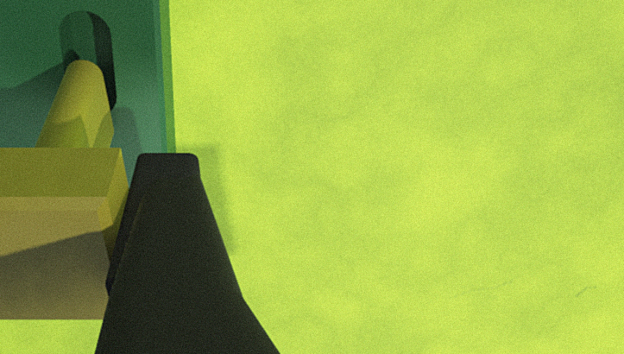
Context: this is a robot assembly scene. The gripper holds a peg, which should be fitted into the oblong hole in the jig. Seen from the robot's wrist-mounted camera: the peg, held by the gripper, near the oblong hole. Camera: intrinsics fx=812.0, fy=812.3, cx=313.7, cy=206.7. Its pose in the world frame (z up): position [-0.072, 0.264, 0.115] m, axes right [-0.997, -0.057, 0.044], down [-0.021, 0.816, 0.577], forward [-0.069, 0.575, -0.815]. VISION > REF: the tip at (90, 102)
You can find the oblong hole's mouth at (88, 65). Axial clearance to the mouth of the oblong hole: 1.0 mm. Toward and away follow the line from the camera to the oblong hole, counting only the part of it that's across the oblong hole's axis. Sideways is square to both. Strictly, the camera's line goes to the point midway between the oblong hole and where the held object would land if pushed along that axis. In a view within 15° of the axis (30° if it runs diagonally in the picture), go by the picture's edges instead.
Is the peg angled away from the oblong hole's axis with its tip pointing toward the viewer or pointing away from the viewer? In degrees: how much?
toward, 7°
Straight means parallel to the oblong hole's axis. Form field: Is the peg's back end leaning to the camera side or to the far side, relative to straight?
The back end leans 7° to the far side.
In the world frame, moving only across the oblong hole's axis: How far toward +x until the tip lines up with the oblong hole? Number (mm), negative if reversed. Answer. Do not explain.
0.0
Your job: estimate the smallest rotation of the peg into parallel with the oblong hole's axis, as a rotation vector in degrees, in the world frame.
[7, -2, 0]
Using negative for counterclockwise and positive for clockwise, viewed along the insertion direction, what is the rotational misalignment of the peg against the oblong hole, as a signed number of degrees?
-3°
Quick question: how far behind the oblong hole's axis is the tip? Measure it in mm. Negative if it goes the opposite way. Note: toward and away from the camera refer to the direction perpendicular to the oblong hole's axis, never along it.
4.7
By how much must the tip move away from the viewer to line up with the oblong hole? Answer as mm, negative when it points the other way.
-4.7
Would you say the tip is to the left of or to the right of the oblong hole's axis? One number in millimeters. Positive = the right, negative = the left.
2.1
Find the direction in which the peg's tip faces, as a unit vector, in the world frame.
[-0.04, -0.12, -0.99]
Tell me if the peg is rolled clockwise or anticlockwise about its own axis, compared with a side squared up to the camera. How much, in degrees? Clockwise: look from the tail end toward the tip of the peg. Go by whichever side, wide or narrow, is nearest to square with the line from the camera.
anticlockwise, 26°
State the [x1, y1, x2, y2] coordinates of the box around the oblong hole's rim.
[59, 11, 116, 116]
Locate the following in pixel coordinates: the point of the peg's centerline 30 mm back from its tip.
(36, 257)
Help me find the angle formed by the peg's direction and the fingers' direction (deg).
0°
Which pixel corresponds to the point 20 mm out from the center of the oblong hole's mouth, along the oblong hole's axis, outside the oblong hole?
(57, 140)
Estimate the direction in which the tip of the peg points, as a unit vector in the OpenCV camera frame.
[0.00, -0.67, 0.74]
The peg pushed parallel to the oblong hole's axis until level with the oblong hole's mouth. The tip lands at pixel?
(92, 99)
